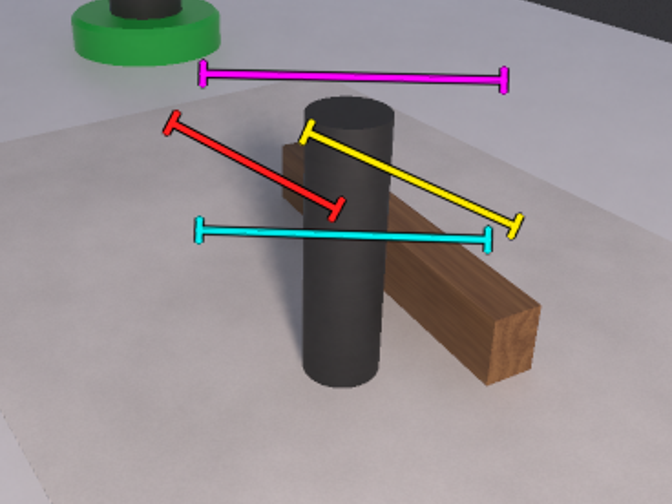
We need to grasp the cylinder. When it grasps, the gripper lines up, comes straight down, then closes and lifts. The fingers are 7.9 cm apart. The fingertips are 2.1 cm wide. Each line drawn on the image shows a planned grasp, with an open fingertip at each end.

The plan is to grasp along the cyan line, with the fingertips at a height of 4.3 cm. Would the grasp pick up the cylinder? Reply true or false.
true
